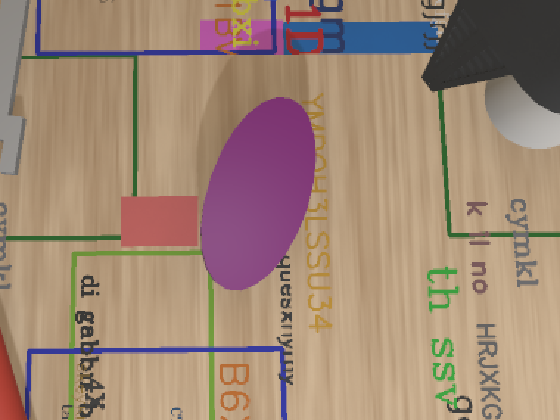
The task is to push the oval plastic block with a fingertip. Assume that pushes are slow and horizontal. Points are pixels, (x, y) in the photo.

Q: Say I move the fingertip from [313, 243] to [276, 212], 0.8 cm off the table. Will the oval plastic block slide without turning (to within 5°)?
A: Yes.
